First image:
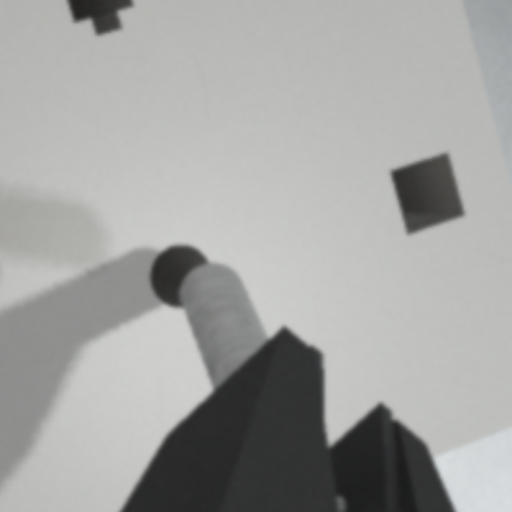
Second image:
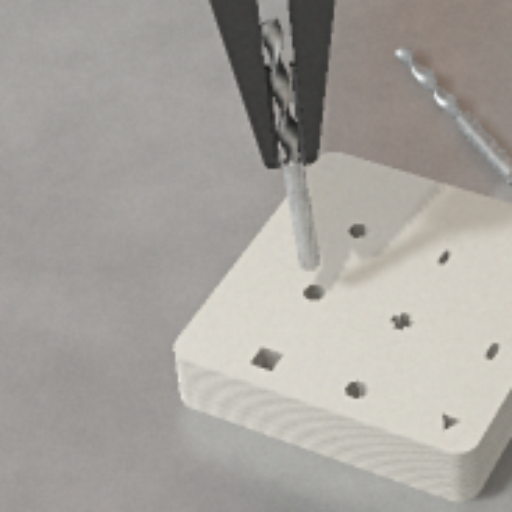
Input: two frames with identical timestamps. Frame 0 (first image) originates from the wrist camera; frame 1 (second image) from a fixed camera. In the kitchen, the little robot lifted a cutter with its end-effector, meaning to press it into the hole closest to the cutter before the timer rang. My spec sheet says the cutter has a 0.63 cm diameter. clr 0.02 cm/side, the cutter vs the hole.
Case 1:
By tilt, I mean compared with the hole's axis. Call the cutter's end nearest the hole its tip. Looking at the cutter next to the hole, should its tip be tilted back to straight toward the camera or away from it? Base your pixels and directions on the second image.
Its tip should be tilted back away from the camera.
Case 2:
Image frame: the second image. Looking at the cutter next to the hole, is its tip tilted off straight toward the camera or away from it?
Its tip is tilted off toward the camera.
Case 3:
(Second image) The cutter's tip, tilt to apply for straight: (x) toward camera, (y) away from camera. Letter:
y
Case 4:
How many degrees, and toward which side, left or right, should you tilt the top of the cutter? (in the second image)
4 degrees, right
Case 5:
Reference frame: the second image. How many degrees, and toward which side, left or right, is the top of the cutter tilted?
4 degrees, left
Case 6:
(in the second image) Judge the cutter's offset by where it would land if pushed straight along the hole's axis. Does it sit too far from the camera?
Yes.
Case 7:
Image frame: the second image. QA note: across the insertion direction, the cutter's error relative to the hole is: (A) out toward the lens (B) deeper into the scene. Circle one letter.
B
